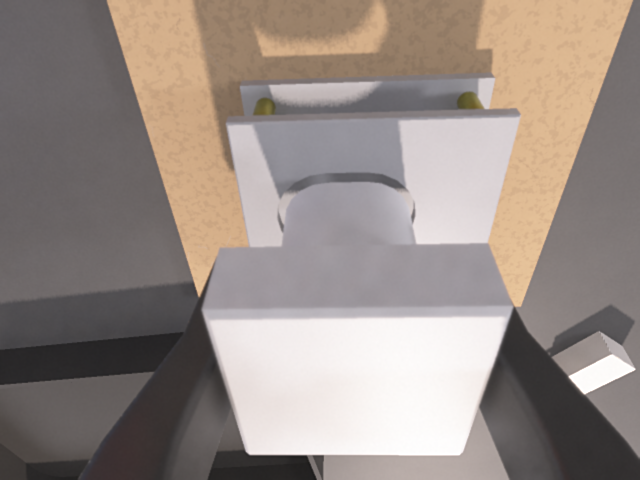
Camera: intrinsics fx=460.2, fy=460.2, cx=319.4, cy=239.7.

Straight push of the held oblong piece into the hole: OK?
Yes. It's lined up and straight, so guide it straight in.

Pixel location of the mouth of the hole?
(345, 216)

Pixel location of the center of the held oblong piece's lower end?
(347, 219)

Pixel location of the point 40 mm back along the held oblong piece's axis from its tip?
(353, 367)

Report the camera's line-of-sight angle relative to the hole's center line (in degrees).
38°

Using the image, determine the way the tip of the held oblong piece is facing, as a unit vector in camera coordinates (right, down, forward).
[0.02, -0.65, 0.76]

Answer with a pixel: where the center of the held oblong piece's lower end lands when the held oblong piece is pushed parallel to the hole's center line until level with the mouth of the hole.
(346, 213)

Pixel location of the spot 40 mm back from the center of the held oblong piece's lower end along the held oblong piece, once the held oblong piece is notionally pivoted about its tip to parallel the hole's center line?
(353, 368)
